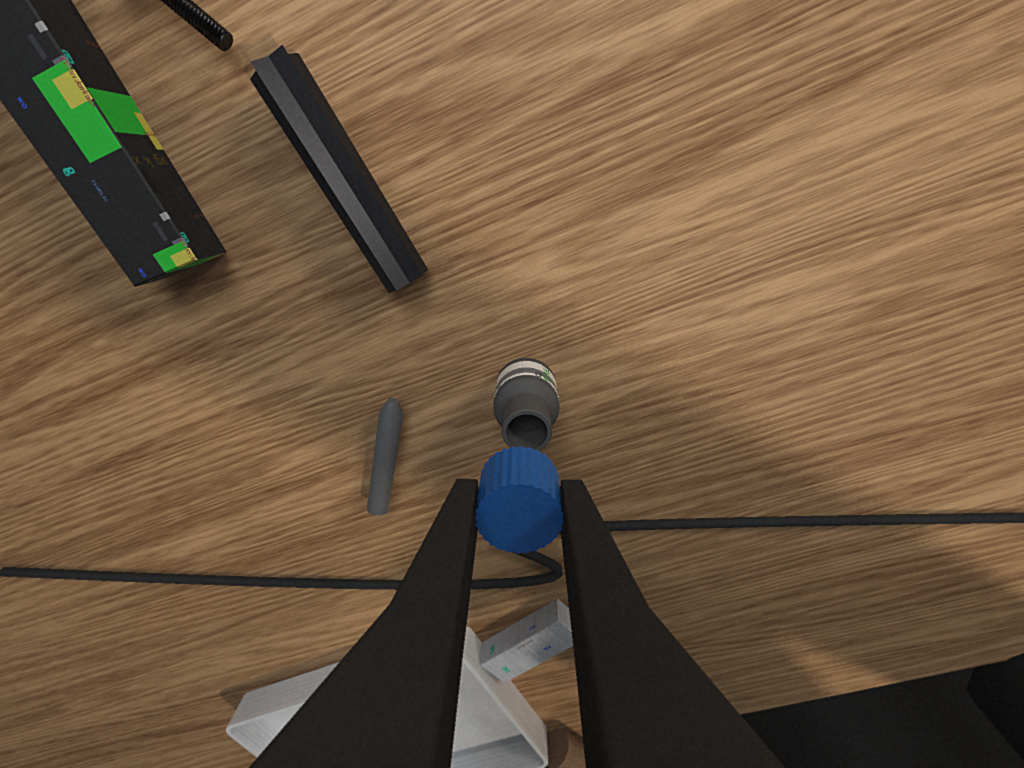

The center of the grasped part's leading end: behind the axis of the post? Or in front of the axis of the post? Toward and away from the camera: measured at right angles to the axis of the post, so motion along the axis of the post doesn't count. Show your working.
Leading end at (519,479), post at (526,432)
Gap along the axis ≈ 22.7 mm
Pushed straight on, it lands at (519,440)
Its miss has a component of 7.7 px away from the viewer
Scale that way ≈ 2.45 px/mm
Offset = 7.7 / 2.45 = 3.1 mm
Answer: behind
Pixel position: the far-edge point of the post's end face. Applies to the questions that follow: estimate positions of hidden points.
(526,453)
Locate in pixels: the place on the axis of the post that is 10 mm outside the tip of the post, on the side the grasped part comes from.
(527,448)
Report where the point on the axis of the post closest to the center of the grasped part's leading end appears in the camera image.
(527,471)
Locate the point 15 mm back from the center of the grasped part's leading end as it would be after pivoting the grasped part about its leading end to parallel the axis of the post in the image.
(519,512)
